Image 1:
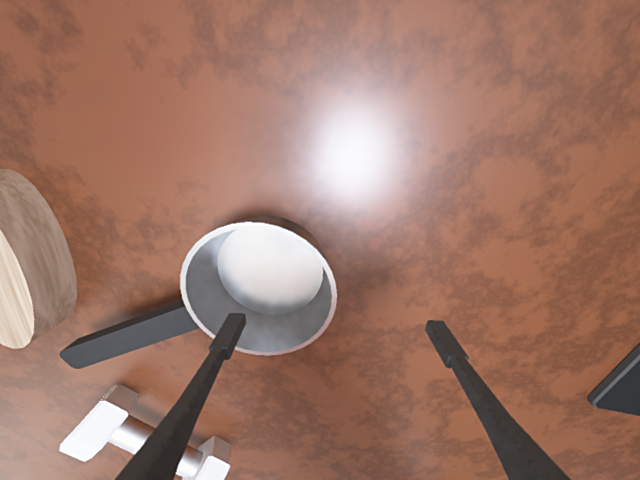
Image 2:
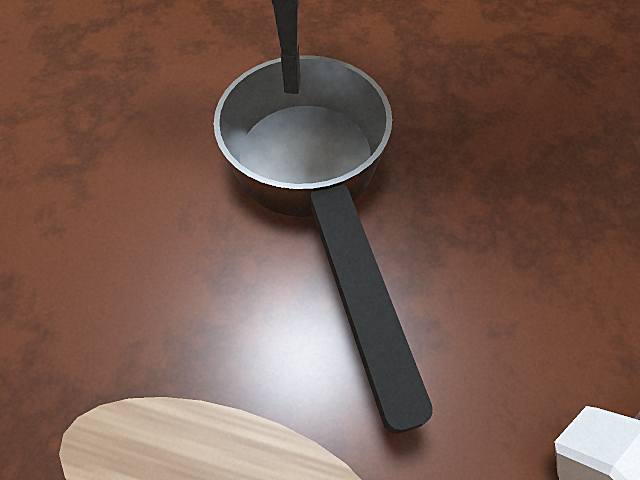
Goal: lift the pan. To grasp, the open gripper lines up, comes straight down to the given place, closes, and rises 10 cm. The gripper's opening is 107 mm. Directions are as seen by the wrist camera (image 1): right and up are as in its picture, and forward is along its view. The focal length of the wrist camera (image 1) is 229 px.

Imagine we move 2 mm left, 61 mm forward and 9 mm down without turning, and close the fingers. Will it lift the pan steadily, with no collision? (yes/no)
no
